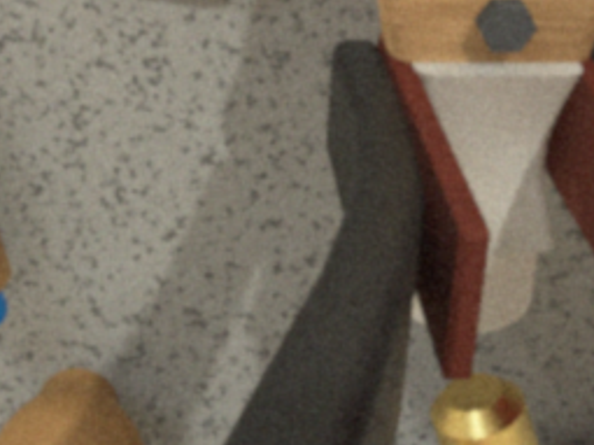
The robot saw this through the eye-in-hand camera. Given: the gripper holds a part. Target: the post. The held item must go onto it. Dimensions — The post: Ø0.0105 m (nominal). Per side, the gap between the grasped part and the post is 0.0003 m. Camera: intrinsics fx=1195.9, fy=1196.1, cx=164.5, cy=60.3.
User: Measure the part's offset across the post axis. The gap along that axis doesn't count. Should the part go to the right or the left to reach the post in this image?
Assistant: The left
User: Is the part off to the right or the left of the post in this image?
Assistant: The right
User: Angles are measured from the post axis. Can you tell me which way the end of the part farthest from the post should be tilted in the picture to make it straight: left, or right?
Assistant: Left
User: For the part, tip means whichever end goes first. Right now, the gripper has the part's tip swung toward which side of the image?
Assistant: Left
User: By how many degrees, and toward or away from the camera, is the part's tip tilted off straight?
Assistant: 4 degrees, away from the camera.
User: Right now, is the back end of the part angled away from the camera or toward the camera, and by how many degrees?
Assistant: Toward the camera, 4 degrees
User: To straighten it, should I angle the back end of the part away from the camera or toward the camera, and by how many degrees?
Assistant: Away from the camera, 4 degrees
